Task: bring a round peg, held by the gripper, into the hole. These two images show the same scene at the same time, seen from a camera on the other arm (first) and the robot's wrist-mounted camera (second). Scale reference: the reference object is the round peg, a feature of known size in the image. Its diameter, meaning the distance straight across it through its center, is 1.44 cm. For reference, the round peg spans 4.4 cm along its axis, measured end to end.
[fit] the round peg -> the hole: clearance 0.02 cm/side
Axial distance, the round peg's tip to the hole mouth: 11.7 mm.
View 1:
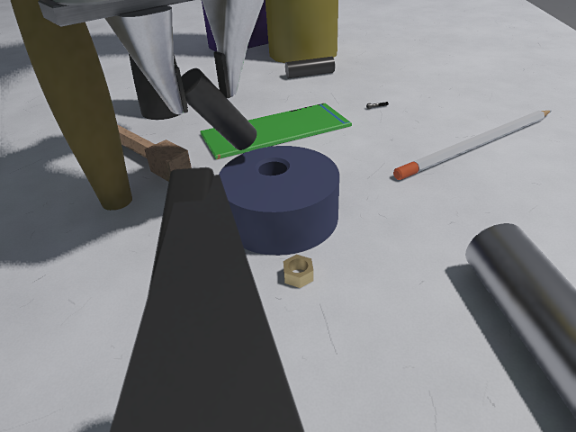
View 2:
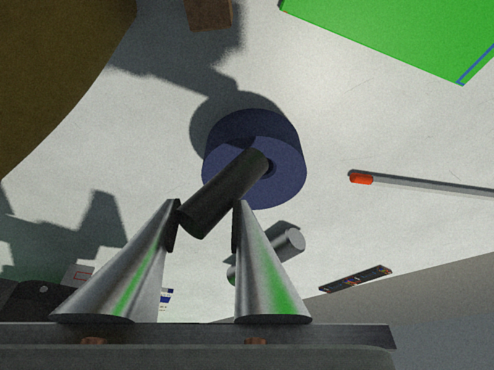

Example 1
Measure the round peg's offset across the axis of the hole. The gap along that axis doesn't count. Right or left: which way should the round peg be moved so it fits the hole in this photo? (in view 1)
right

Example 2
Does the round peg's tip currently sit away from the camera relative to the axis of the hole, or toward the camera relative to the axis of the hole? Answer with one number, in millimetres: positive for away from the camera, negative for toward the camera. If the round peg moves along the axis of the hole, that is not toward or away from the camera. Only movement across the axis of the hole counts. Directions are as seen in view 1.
11.0

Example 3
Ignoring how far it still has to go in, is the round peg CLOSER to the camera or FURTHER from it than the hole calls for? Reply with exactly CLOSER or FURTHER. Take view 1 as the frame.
FURTHER

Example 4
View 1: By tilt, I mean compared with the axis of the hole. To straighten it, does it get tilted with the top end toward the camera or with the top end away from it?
Top away

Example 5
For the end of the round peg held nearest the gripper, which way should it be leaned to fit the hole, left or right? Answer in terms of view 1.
right
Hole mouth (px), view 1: (272, 166)
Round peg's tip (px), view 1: (245, 138)
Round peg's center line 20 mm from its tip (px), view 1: (221, 114)
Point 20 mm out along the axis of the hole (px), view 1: (269, 130)
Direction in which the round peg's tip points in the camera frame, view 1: [0.48, 0.42, 0.77]
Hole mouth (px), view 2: (260, 168)
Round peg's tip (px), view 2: (255, 160)
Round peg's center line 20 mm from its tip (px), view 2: (229, 185)
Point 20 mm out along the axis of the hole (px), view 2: (262, 196)
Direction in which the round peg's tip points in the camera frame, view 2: [0.56, -0.59, 0.58]
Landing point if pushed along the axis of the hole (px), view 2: (254, 145)
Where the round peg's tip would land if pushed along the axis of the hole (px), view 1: (247, 157)

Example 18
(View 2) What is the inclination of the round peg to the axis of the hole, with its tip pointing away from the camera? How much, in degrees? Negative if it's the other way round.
5

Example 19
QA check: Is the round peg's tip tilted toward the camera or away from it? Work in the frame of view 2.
The tip is tilted 5° away from the camera.
